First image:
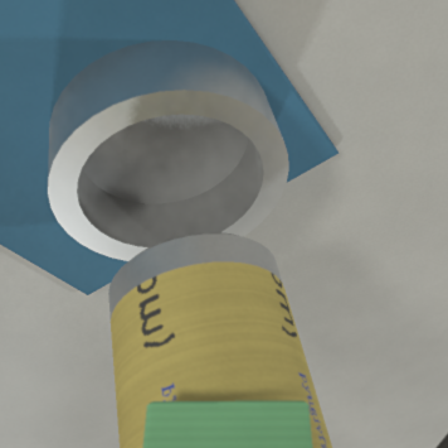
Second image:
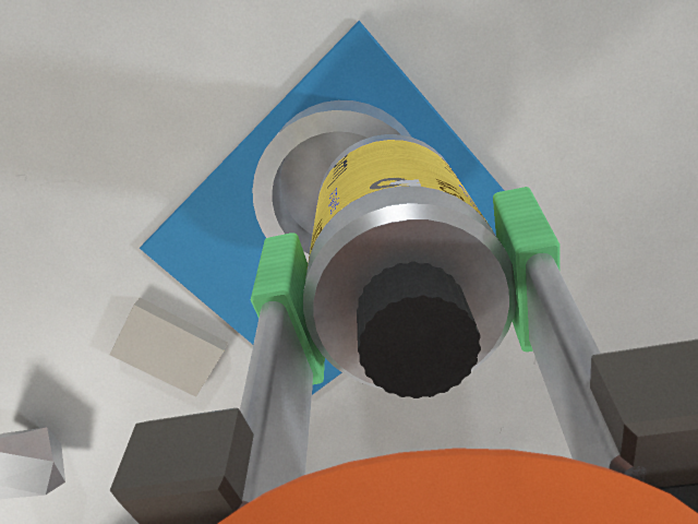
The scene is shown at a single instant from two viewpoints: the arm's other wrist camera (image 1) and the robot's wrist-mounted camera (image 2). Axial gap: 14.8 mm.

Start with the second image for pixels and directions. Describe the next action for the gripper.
Swing the grasped bottle's back end 3 degrees left, pivoting on its leading end. Shift the grasped bottle 14.1 mm left and 6.1 mm away from the camera. Then push it straight in.
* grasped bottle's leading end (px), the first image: (193, 278)
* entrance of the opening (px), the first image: (173, 188)
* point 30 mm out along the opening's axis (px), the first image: (193, 297)
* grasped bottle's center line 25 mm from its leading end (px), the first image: (213, 382)
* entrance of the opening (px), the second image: (340, 200)
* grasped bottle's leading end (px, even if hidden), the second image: (387, 202)
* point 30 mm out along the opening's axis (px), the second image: (332, 238)
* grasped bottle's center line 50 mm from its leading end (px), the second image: (405, 285)
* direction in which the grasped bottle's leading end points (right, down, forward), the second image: [0.00, -0.42, 0.91]
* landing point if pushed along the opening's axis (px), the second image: (387, 186)
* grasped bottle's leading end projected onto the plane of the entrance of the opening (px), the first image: (184, 229)
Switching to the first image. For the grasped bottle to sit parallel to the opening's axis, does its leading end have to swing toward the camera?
no
